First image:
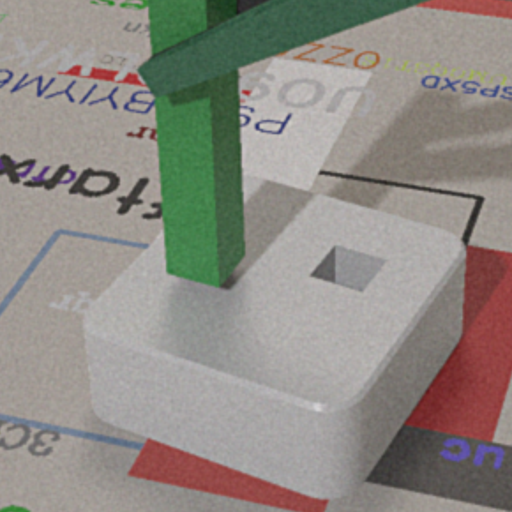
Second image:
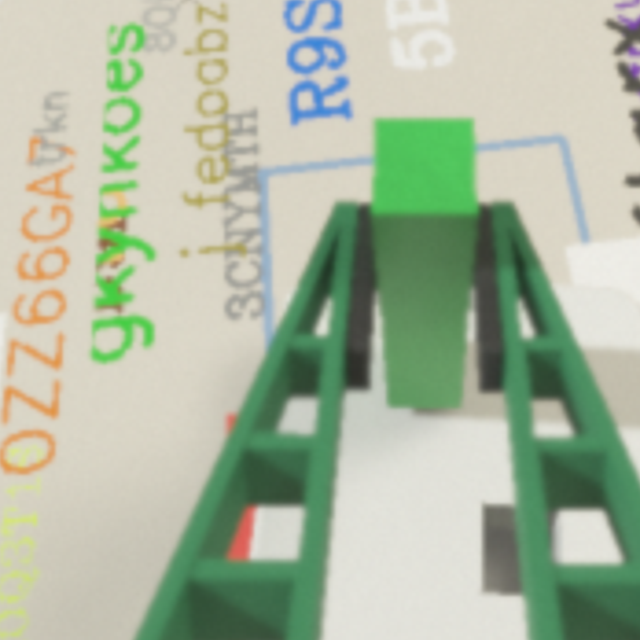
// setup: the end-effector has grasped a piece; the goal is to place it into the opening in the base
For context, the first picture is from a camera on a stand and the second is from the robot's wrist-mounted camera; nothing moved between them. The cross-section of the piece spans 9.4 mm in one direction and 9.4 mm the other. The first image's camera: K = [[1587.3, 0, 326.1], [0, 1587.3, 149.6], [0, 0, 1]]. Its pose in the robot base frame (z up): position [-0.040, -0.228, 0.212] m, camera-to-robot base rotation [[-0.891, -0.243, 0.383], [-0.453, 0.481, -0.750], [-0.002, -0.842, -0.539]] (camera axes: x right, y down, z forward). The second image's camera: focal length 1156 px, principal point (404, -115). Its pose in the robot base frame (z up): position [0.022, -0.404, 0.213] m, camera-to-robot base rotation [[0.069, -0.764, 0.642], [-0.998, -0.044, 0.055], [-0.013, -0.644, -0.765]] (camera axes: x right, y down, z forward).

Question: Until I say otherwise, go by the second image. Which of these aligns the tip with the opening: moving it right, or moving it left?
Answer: Right
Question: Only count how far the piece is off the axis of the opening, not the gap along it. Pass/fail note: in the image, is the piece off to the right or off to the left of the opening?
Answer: Off to the left
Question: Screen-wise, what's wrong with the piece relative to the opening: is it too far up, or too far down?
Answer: It's too far up on the screen.
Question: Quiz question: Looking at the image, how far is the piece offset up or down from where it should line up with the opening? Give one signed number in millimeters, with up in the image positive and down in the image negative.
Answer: +19.9 mm
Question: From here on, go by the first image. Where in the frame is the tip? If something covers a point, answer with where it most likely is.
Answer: (206, 264)
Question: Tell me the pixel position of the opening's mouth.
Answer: (348, 267)
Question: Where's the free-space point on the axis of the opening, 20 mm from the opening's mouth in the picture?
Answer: (349, 164)
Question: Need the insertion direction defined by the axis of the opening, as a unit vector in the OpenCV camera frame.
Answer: [0.00, 0.84, 0.54]
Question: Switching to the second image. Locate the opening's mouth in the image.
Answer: (521, 549)
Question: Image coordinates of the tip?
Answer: (424, 369)
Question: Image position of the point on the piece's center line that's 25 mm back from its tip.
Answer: (424, 296)
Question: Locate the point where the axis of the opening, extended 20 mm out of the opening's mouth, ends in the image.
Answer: (534, 511)
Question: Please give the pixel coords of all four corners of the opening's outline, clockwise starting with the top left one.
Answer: (482, 502), (561, 508), (563, 599), (480, 593)
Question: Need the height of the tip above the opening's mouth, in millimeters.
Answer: 2.7
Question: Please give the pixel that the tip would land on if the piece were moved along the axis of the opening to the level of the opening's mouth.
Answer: (424, 376)
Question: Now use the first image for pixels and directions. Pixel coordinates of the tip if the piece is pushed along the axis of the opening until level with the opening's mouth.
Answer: (207, 278)
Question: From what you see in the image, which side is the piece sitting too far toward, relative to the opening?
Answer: The left
